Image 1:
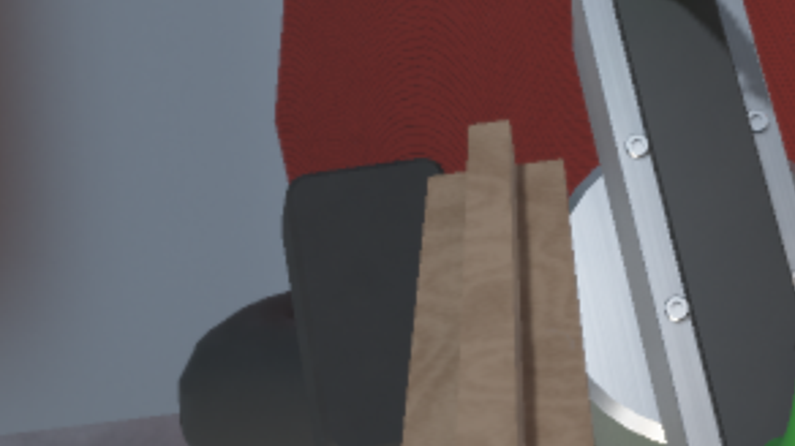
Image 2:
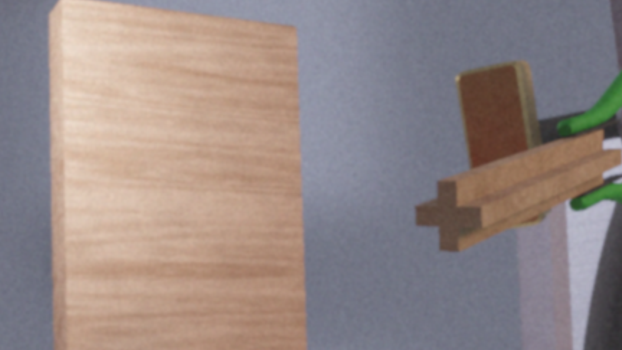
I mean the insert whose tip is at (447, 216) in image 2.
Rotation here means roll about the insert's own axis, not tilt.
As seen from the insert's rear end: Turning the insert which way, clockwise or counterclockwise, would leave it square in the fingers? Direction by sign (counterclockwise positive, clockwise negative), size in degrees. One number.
-8
